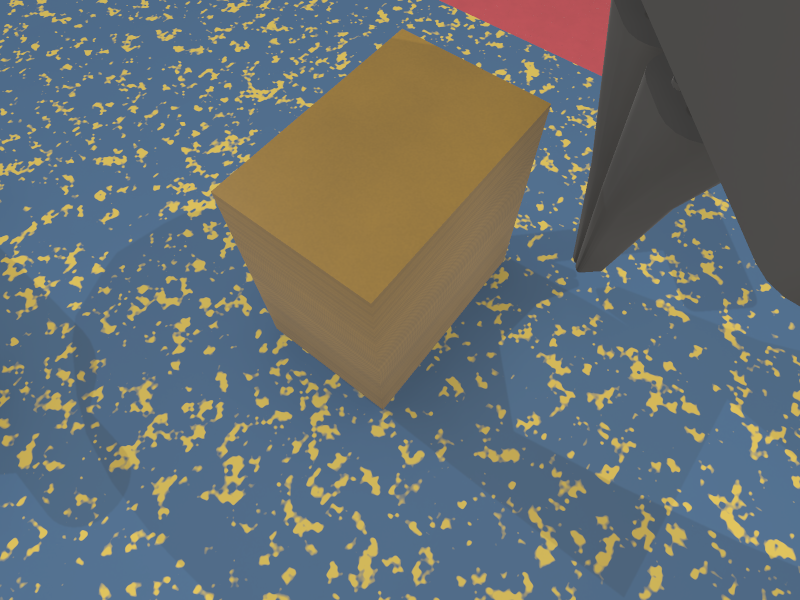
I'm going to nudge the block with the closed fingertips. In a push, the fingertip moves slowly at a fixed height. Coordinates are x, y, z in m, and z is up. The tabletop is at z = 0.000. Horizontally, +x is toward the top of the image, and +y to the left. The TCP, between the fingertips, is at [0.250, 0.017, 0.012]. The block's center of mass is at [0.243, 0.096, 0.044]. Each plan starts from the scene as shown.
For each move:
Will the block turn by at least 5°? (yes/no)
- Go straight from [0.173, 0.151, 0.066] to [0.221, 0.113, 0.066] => no
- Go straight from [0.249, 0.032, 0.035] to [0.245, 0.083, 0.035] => yes
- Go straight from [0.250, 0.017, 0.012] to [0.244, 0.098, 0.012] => yes
